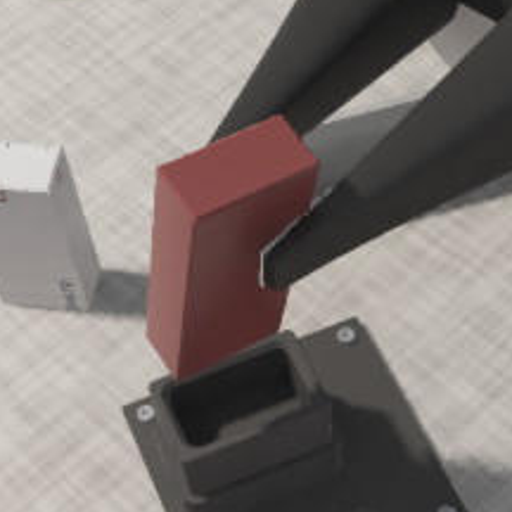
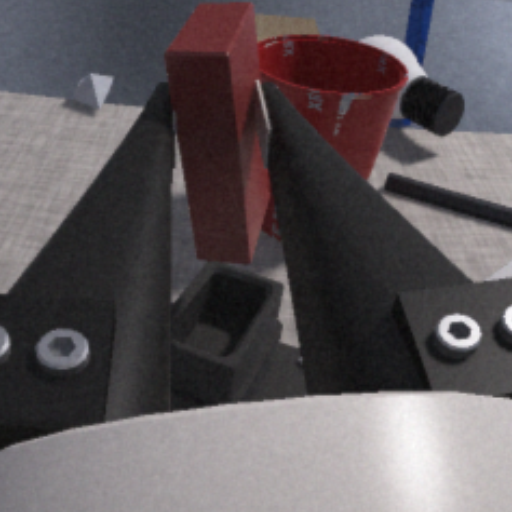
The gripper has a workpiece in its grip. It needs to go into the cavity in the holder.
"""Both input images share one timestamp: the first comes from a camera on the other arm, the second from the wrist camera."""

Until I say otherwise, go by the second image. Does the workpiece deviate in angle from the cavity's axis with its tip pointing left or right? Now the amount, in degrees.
10° right
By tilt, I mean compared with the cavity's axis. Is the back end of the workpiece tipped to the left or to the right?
left
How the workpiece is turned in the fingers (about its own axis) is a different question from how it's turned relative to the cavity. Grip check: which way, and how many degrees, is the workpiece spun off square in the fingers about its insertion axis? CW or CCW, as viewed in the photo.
CW 17°
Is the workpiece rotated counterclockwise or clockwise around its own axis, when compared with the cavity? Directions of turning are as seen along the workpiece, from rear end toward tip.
counterclockwise
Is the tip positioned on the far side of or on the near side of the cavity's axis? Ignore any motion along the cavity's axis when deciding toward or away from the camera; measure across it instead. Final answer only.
far side
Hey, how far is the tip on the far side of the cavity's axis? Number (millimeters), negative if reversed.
2.9
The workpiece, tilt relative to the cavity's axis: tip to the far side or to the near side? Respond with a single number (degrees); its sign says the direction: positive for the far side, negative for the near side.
6
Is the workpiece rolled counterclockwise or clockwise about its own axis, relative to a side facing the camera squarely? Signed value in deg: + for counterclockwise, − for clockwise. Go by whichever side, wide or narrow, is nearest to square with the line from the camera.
-17
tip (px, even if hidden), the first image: (213, 334)
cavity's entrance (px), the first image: (238, 393)
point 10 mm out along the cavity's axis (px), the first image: (234, 370)
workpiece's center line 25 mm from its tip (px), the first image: (223, 267)
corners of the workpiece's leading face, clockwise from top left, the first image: (148, 337), (247, 290), (276, 330), (178, 380)
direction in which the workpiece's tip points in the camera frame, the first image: [-0.14, 0.41, 0.90]
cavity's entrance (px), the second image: (220, 308)
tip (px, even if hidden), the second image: (235, 228)
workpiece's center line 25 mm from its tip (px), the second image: (226, 148)
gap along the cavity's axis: 26.1 mm
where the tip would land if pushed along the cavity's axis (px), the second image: (225, 302)
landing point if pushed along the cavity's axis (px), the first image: (225, 397)
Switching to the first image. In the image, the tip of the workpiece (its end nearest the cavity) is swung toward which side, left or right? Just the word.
left
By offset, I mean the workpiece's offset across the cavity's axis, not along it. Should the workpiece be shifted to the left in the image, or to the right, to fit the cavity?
It should be shifted to the right.
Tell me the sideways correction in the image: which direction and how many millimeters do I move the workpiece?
Right, 3.1 mm
